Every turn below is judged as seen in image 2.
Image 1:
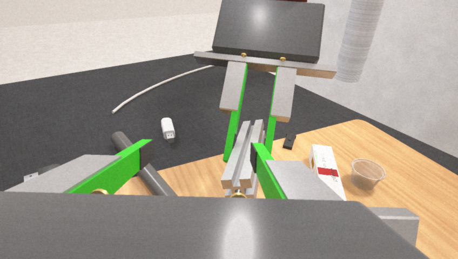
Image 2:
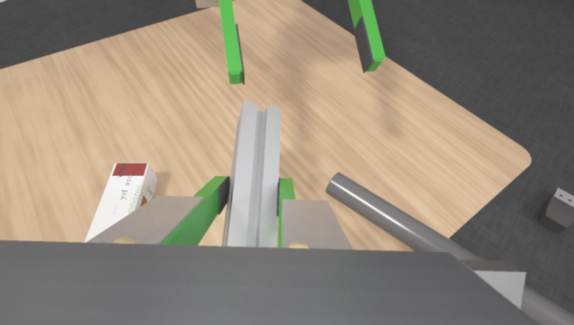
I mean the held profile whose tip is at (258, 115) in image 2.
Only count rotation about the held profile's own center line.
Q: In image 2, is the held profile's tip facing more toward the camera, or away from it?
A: away
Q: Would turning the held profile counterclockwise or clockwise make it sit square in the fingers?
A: counterclockwise
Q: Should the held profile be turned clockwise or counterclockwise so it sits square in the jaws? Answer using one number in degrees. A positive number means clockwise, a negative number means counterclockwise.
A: -16
